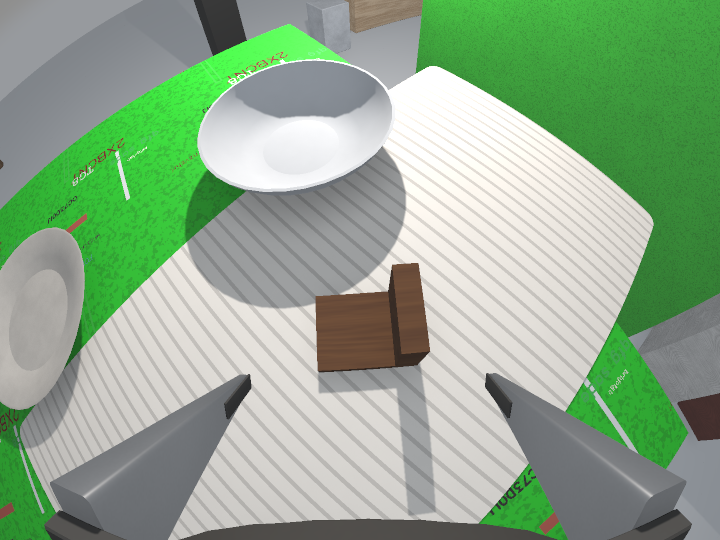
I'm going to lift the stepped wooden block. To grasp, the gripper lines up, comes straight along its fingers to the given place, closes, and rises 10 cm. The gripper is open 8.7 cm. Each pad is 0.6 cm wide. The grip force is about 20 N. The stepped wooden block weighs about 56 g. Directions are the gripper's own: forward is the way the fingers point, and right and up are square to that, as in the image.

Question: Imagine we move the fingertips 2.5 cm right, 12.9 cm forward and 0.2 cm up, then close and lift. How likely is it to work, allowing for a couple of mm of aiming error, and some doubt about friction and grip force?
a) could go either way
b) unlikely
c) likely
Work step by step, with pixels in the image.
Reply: Open fingertips: (342, 305) and (461, 303)
Their height above the table: 2.8 cm
Way in: clear.
The fingers overlap it by 3.8 cm from their tips.
Width at the pads: 1.7 cm
Once gripped, the pads press on it head-on.
Weight: about 56 g
Center of mass: (387, 323)
The pads can hold that.
Answer: c
